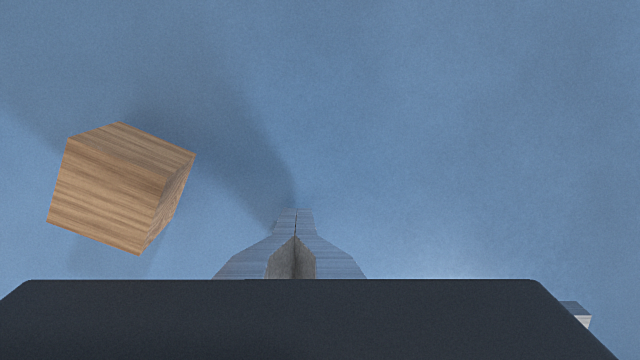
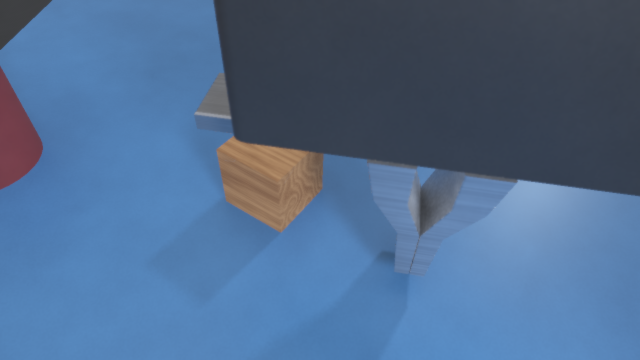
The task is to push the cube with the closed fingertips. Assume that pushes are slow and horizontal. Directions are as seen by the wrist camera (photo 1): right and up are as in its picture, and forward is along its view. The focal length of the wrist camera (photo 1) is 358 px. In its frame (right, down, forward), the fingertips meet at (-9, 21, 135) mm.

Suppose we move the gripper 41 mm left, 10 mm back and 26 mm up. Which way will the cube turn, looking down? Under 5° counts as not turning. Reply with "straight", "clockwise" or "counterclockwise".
counterclockwise
